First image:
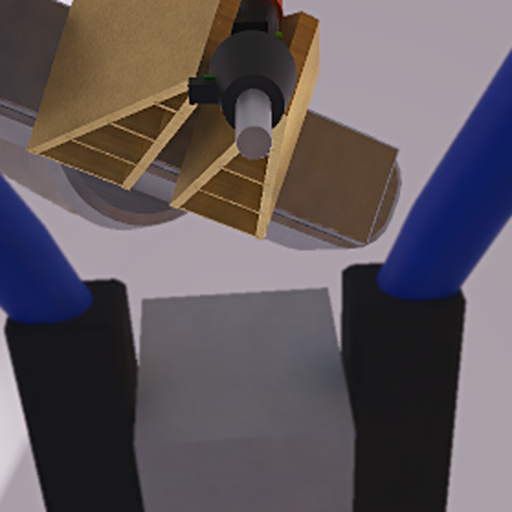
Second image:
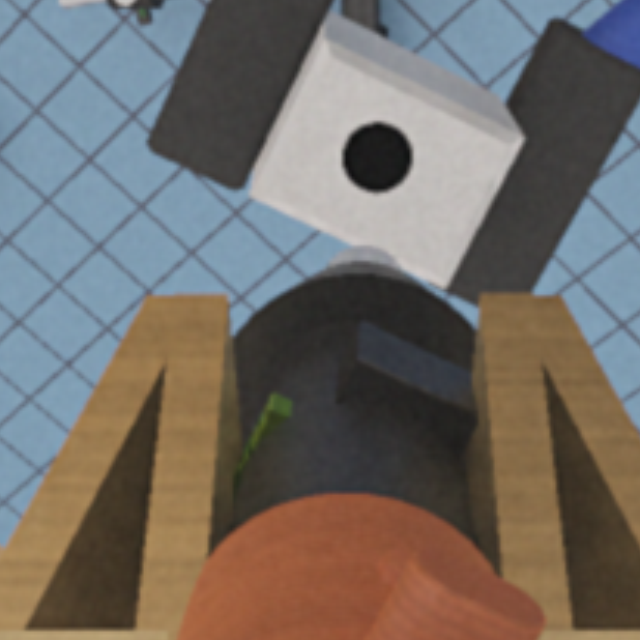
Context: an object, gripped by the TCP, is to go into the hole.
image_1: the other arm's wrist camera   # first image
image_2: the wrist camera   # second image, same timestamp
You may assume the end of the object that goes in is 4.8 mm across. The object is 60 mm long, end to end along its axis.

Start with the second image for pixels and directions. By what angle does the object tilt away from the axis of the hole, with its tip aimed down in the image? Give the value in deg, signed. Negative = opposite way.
1

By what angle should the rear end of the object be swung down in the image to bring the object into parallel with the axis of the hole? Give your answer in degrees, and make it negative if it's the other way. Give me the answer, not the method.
1

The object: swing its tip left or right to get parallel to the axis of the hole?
Left

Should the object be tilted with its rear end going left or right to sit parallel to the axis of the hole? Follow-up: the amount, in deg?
Right, 2°

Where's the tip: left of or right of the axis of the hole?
Left

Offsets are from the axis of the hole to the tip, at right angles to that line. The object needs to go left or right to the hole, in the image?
Right

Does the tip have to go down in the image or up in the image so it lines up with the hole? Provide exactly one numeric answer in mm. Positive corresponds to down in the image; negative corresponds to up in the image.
1
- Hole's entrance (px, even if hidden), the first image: (249, 341)
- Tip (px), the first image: (254, 143)
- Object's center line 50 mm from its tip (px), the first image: (251, 9)
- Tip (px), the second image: (363, 286)
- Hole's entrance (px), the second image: (377, 157)
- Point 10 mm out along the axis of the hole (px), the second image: (382, 184)
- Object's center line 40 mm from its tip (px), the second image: (350, 590)
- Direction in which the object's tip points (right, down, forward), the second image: [0.02, -0.35, 0.94]
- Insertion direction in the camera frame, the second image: [-0.02, -0.36, 0.93]
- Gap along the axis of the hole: 43 mm
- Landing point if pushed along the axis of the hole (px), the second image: (348, 141)
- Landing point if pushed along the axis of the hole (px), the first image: (276, 338)

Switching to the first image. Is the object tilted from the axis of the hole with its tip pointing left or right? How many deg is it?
Left, 2°

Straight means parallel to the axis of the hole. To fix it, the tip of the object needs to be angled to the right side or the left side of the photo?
It needs to be angled to the right side.
